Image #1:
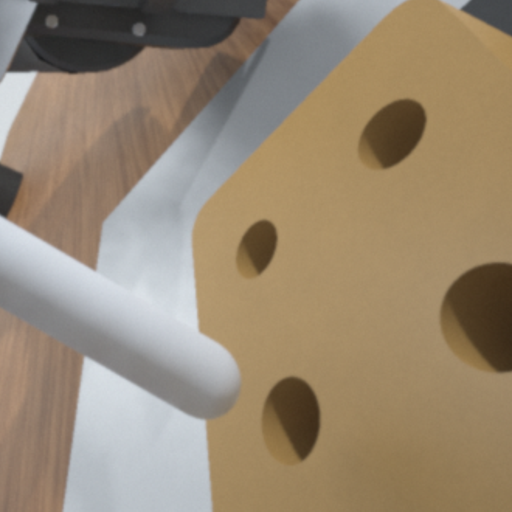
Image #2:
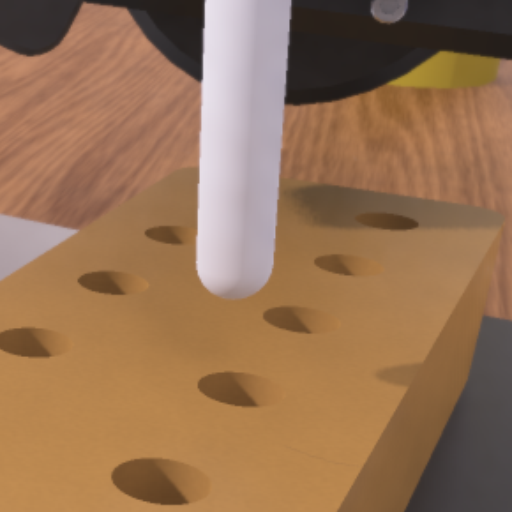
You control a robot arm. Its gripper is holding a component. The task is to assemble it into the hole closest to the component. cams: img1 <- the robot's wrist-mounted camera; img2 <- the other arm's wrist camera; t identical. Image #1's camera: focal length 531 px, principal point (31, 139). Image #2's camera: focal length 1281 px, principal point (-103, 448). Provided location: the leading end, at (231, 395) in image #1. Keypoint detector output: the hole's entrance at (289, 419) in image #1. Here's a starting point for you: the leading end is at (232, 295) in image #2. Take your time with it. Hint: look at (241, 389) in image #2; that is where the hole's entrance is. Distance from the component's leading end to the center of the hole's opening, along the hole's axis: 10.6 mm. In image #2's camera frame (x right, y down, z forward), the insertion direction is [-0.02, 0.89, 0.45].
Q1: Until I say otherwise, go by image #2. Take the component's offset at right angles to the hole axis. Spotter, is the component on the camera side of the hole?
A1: No
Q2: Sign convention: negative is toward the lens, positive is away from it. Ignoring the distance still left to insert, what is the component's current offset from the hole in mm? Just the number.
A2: 2.6
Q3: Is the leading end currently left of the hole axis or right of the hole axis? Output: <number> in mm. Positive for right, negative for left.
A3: -2.5
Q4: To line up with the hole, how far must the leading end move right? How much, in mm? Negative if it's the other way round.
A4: 2.5
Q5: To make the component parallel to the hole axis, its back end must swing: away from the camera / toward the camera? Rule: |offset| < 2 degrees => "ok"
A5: away
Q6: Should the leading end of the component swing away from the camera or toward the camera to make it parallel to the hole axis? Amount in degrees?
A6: toward, 7 degrees
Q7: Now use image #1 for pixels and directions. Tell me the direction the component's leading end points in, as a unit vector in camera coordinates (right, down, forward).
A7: [0.86, 0.51, 0.04]
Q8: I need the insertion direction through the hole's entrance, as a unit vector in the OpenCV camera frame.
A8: [0.91, 0.40, 0.11]
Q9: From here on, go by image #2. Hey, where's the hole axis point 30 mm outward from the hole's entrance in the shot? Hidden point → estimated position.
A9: (278, 137)
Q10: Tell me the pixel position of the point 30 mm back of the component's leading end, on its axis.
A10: (246, 37)
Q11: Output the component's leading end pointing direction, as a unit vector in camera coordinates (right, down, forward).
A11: [0.09, 0.85, 0.53]
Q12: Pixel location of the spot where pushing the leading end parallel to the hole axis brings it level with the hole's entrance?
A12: (221, 378)
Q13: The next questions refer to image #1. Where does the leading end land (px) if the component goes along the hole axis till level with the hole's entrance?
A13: (310, 426)
